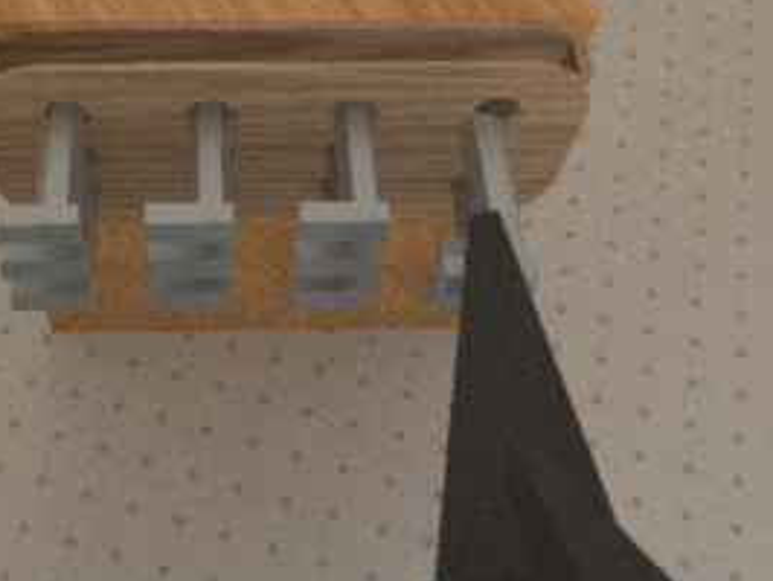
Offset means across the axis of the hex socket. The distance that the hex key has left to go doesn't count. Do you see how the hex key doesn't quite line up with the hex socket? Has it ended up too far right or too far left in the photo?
It's ended up too far left.
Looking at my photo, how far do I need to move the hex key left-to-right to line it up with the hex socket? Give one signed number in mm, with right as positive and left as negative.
+4.1 mm
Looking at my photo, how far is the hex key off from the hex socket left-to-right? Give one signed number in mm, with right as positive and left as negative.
-4.1 mm
